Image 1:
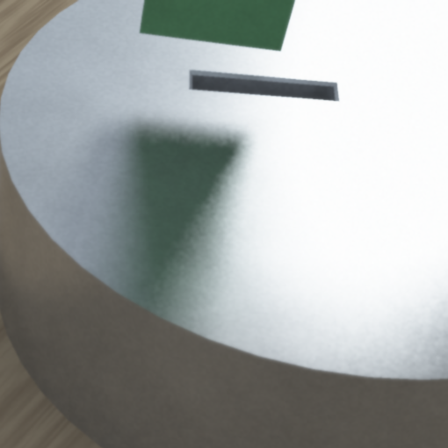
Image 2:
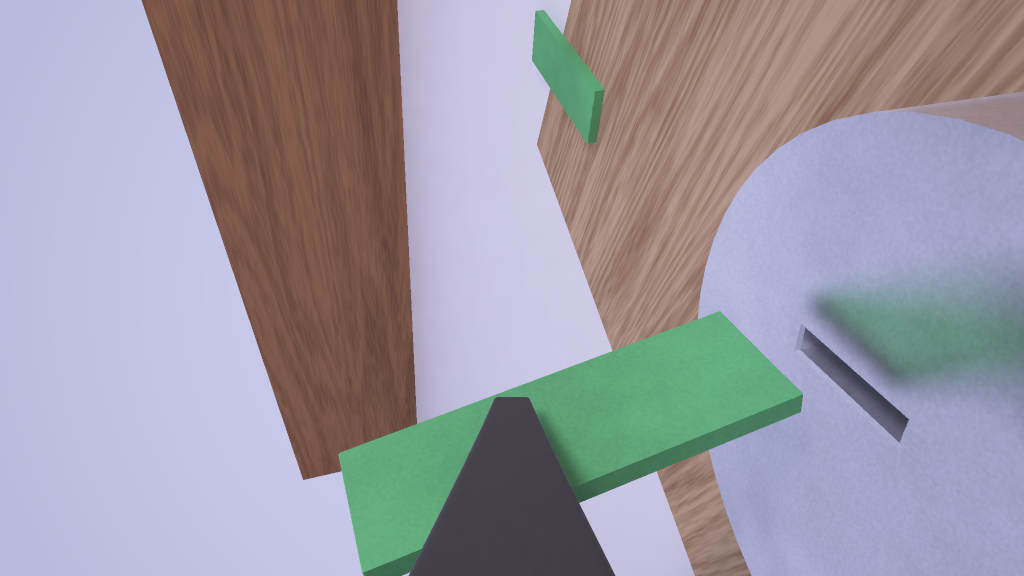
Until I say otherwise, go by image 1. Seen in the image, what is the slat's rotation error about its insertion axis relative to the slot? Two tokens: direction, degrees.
clockwise 2.0
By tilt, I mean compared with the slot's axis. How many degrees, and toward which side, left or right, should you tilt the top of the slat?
2.9 degrees, left
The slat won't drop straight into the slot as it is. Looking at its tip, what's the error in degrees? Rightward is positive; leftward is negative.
-2.9°
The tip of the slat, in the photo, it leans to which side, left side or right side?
left
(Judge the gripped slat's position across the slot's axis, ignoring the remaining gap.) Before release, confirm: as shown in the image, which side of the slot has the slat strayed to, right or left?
Left
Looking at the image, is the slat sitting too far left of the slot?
Yes
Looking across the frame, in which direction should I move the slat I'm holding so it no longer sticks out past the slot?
To the right.
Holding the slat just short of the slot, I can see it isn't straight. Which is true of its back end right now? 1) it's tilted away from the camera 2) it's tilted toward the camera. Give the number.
2
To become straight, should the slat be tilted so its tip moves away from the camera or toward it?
It should be tilted so its tip moves toward the camera.
